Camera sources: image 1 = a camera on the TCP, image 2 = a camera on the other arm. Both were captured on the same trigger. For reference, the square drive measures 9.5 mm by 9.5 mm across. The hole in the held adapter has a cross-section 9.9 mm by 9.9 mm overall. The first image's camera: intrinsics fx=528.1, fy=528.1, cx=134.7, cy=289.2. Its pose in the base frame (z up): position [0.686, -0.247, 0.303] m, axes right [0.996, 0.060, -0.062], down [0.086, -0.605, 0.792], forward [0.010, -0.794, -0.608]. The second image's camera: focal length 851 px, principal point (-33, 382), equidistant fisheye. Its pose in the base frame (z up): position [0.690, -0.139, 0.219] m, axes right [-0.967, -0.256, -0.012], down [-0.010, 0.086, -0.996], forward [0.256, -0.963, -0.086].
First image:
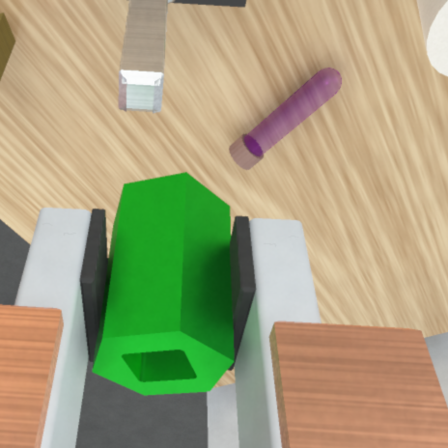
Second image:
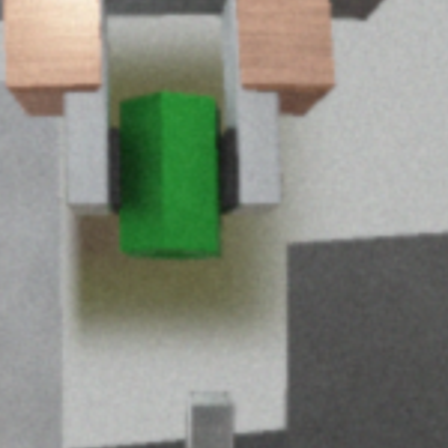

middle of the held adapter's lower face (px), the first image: (169, 214)
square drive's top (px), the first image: (140, 96)
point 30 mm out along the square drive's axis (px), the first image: (130, 192)
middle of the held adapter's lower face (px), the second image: (172, 255)
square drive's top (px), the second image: (210, 392)
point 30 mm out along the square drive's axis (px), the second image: (209, 243)
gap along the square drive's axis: 28.0 mm
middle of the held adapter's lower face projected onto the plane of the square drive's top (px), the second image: (172, 389)
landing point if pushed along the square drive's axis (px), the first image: (172, 126)
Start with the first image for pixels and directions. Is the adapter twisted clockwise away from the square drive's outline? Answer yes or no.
No
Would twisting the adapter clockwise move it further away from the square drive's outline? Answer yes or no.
No
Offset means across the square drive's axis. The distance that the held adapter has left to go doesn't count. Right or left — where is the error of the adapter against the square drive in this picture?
Right
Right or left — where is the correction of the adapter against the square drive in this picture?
Left
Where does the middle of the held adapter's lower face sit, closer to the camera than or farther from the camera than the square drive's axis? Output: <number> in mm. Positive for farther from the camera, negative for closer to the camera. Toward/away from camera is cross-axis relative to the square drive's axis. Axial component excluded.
6.8
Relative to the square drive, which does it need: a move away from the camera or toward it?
toward
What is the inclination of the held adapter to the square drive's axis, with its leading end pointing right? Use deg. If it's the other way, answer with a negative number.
1.2
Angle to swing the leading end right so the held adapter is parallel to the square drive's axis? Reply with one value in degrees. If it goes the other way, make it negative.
-1.2
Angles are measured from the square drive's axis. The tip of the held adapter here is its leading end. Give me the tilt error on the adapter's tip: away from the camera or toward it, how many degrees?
Toward the camera, 2.6°
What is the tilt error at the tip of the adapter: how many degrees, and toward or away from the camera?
2.6° toward the camera
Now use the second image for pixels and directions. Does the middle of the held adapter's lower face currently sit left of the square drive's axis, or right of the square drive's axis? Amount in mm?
7.7 mm left
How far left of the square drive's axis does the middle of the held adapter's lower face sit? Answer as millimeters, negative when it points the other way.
7.7
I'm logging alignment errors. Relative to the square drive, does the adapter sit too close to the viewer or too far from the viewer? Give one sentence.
It sits too far from the viewer.
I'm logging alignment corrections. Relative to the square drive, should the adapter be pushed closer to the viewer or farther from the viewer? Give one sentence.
It should be pushed closer to the viewer.
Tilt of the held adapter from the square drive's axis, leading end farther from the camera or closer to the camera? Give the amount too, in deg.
2.6 degrees closer
